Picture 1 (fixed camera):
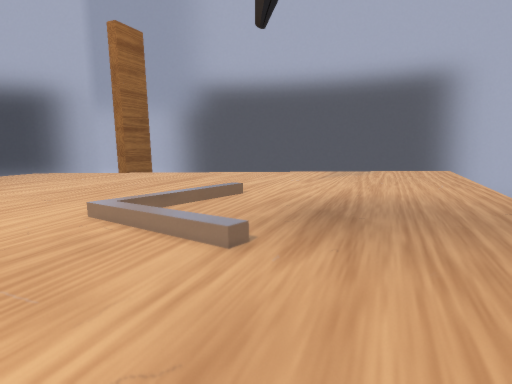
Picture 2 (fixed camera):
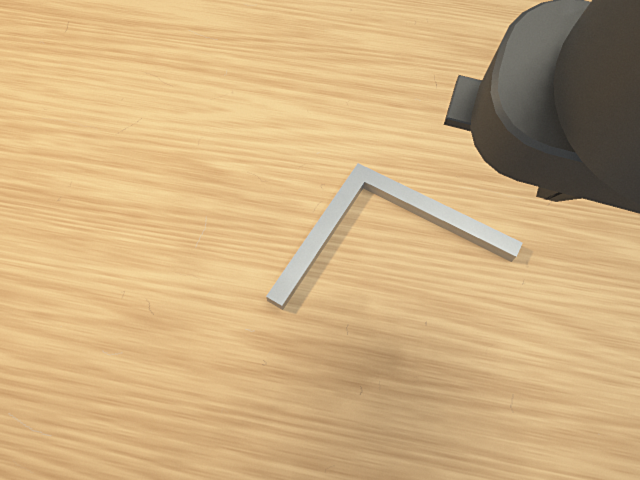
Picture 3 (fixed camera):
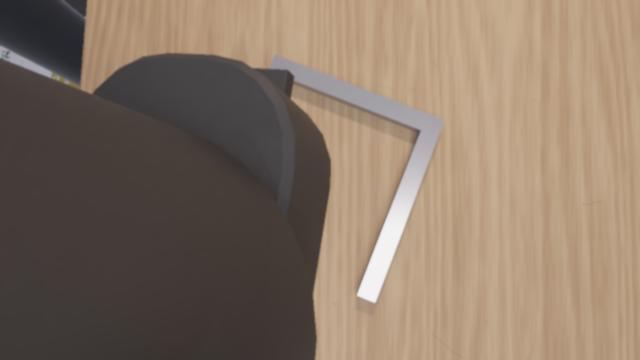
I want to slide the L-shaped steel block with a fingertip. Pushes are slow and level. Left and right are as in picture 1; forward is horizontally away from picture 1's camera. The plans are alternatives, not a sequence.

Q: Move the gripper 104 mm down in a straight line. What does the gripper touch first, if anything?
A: Nothing

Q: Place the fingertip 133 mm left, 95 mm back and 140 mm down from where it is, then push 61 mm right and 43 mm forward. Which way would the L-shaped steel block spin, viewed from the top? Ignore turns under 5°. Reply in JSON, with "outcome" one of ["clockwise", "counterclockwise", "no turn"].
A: {"outcome": "no turn"}

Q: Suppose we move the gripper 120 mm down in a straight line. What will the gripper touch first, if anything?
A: Nothing
